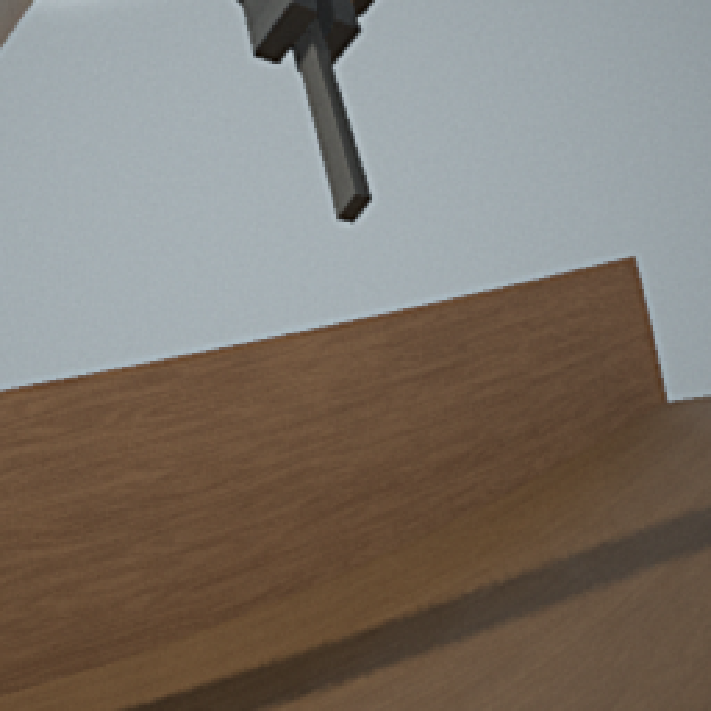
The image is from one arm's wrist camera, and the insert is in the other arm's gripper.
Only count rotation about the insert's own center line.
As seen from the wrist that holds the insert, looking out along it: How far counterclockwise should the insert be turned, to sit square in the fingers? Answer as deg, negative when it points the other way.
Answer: 6
